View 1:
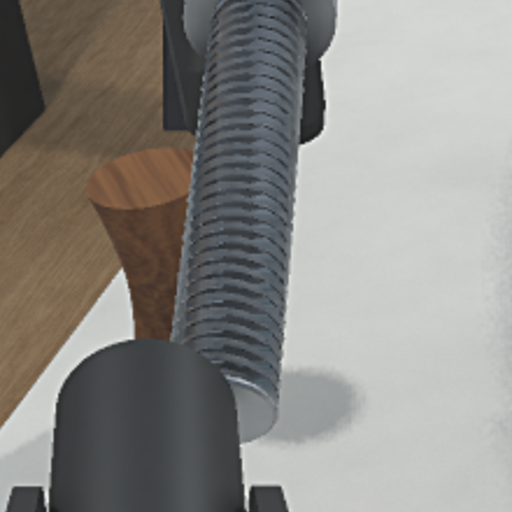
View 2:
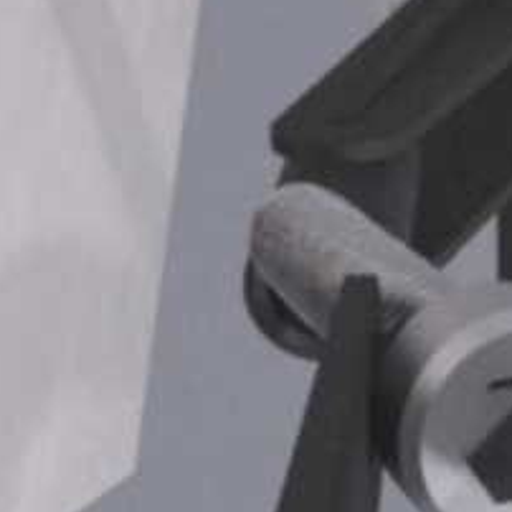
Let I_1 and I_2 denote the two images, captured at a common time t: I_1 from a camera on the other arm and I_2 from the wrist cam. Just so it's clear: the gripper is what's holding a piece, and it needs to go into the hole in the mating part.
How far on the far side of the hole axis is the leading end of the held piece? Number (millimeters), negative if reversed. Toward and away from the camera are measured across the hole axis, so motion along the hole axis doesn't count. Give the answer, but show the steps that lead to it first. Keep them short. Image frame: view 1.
View 1: leading end at x=219, y=415, hole at x=146, y=416
View 2: leading end at x=300, y=235, hole at x=323, y=289
Let g be the gap along the axis, d the offset away from view 1's camera, and s the offset to the right in view 1
s ≈ 7.4 mm
In view 1 it looks 0.1 mm out along the axis: 0.56 g - 0.83 d + 0.04 s = 0.1
In view 2 it looks -3.8 mm across the axis (right is positive): -0.97 d - 0.23 s = -3.8
Solving: g = 2.9 mm, d = 2.2 mm
Answer: 2.2

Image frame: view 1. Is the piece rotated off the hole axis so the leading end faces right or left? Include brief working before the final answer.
Leading end at x=219, y=415
50 mm back along its center line: x=254, y=70
If it were straight, that would be at x=202, y=194
The difference has a component of 52.8 px right
At about 8.13 px/mm, that's 52.8 / 8.13 = 6.5 mm
Its rear end leans asin(6.5 / 50) = 7° that way, so its leading end points left
Answer: left

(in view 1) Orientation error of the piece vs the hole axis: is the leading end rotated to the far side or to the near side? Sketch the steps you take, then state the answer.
Leading end at x=219, y=415
50 mm back along its center line: x=254, y=70
If it were straight, that would be at x=202, y=194
The difference has a component of 133.3 px to the near side
At about 7.72 px/mm, that's 133.3 / 7.72 = 17.3 mm
Its rear end leans asin(17.3 / 50) = 20° that way, so its leading end points to the far side
Answer: far side
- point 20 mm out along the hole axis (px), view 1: x=145, y=313
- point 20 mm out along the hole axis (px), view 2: x=304, y=365
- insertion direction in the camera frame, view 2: [-0.01, -0.42, 0.91]
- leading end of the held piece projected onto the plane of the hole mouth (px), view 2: x=302, y=226
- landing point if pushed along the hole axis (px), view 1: x=221, y=431

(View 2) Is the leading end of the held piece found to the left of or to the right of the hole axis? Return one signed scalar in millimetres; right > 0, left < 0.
-4.0
